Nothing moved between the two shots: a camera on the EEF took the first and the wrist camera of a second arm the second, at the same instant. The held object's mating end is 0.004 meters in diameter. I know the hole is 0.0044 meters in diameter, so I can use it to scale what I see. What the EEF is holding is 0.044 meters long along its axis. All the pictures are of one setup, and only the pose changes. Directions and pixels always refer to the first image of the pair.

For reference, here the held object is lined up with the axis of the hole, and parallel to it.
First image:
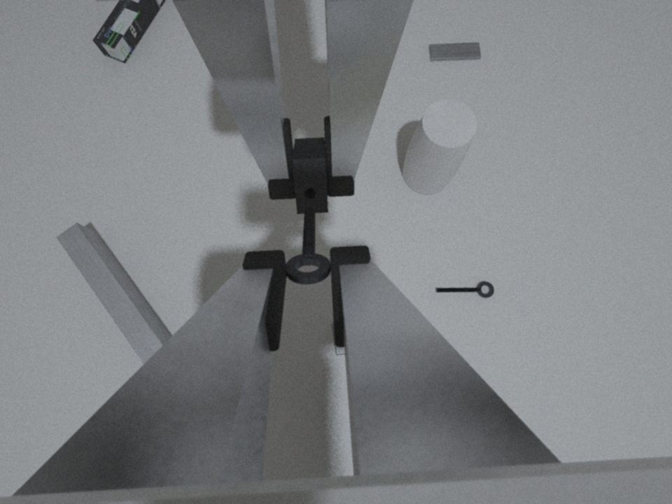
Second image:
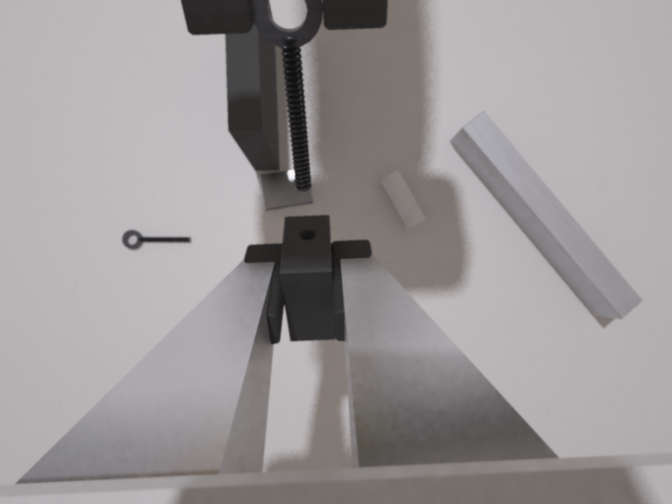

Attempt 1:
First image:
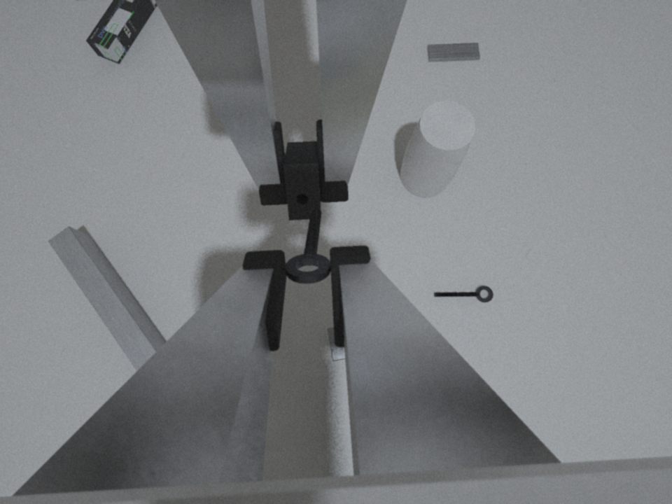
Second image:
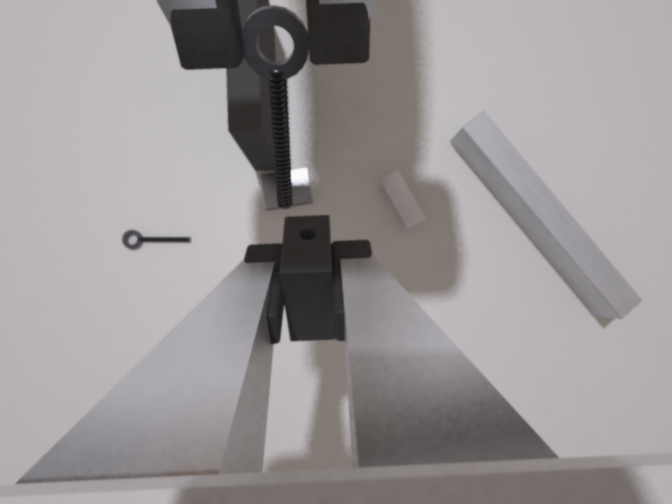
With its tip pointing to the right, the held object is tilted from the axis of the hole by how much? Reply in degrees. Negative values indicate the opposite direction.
4
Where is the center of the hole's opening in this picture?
(302, 199)
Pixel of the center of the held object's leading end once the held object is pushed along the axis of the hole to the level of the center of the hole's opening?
(316, 202)

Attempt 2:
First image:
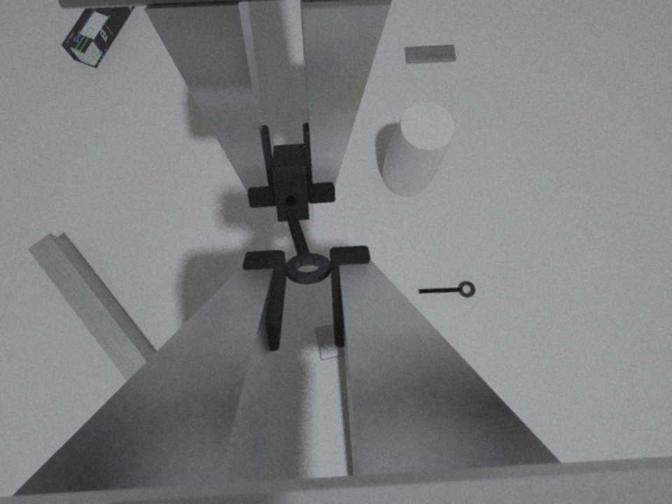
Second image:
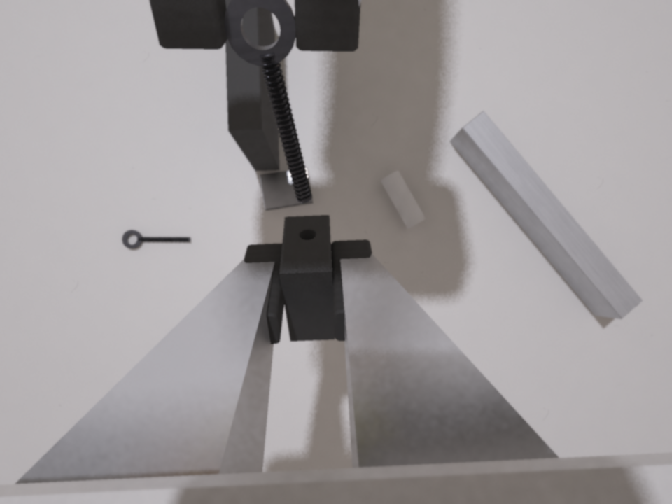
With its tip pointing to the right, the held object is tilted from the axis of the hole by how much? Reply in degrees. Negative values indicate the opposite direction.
-8
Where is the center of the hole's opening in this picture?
(290, 201)
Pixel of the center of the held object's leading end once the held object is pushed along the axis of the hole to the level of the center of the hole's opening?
(290, 197)

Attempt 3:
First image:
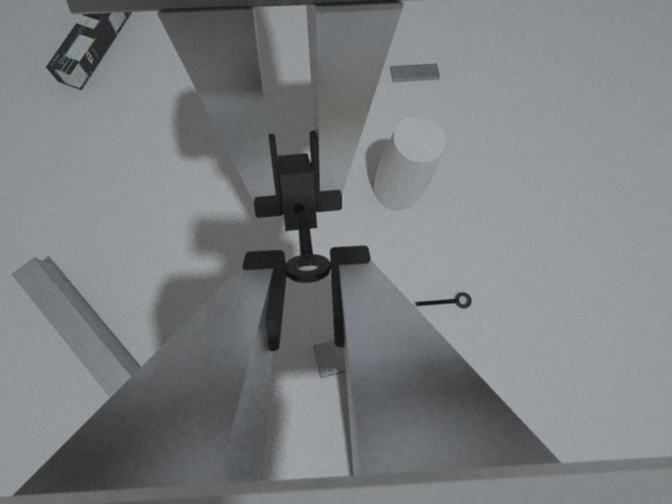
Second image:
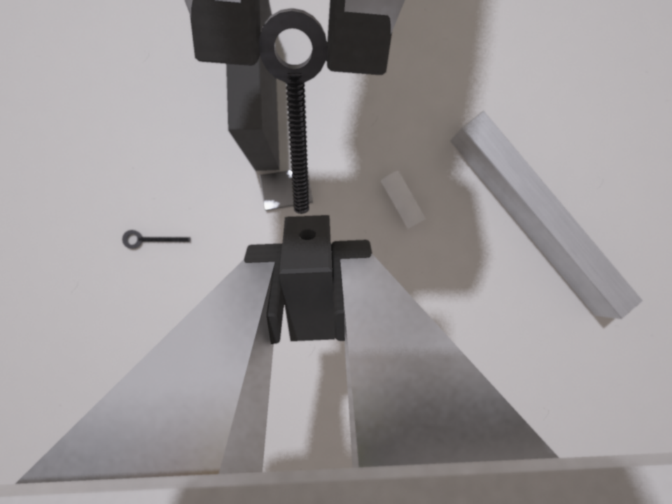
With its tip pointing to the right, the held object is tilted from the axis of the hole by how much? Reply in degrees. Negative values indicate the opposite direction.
2
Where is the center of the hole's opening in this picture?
(298, 209)
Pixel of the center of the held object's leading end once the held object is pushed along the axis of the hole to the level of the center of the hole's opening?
(301, 208)
